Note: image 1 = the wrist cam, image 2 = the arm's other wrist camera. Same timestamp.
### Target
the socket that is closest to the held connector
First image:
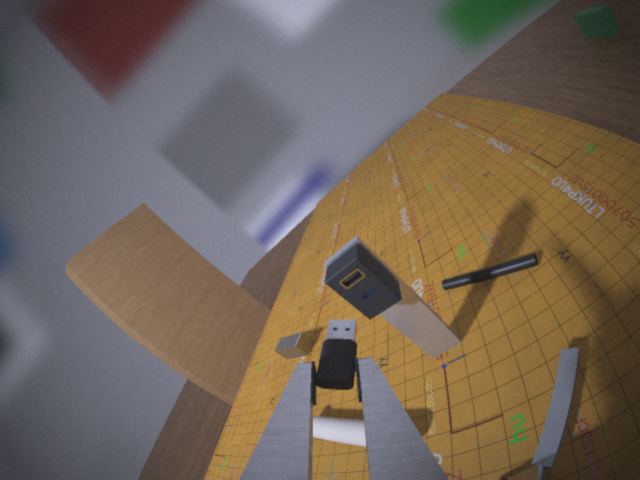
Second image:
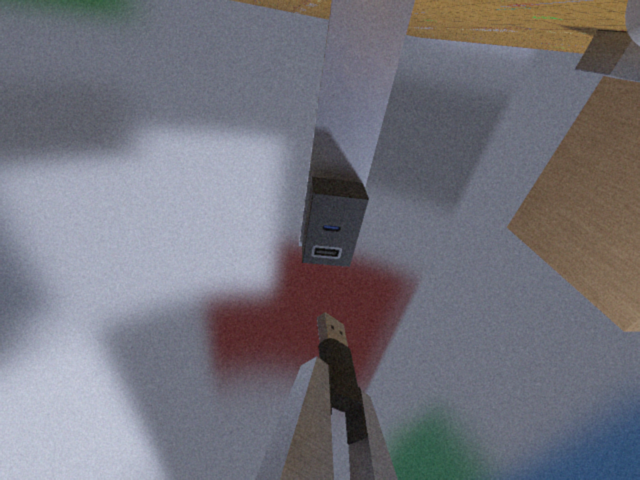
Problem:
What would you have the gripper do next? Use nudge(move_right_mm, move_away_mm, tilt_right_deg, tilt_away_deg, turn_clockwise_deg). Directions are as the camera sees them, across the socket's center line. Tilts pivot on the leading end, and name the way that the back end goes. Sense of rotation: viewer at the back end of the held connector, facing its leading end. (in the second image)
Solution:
nudge(1.2, -4.7, -3, -1, -40)
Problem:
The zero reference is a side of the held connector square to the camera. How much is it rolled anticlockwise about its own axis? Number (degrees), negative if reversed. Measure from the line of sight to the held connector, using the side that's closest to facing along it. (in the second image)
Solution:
34
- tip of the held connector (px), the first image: (342, 322)
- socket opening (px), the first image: (352, 279)
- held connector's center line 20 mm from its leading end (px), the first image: (337, 359)
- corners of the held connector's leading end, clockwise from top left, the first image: (329, 319), (356, 319), (356, 326), (330, 325)
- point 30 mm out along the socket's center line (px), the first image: (350, 316)
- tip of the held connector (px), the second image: (330, 320)
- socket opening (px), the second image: (326, 252)
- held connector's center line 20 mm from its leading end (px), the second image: (337, 368)
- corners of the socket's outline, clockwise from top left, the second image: (315, 247), (339, 249), (337, 257), (313, 255)
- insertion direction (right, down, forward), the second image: [-0.04, -0.59, 0.80]
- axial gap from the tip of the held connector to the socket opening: 38.0 mm
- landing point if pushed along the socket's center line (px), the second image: (324, 259)
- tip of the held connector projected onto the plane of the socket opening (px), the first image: (346, 273)
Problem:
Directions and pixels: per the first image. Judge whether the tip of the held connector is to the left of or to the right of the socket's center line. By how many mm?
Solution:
3.4 mm left
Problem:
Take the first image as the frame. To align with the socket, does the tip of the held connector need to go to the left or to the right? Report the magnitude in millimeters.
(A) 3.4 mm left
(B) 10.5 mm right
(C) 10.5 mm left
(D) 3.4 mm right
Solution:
D
